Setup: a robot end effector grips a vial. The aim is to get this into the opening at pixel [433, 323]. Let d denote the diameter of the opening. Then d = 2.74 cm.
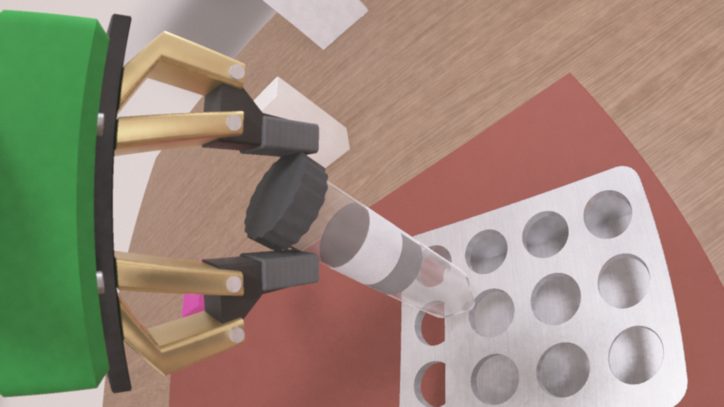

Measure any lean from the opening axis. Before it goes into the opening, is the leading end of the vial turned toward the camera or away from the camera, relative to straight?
toward

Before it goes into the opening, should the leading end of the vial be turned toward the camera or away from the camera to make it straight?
away

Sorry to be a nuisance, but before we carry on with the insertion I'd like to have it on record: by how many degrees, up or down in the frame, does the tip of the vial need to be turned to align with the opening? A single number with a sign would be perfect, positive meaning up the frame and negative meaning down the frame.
+2°

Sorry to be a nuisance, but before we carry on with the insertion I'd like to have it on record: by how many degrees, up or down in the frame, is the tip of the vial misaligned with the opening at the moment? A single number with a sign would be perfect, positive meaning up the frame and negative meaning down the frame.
-2°

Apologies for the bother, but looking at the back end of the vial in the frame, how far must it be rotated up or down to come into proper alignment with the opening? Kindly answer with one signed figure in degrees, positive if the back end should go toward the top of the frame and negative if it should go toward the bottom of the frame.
-2°

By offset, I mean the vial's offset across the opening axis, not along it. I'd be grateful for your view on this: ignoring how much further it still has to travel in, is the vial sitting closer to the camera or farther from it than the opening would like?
closer

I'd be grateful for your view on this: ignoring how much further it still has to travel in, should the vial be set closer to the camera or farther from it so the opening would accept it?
farther

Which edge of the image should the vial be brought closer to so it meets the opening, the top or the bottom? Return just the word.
bottom

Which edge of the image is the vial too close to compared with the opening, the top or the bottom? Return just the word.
top
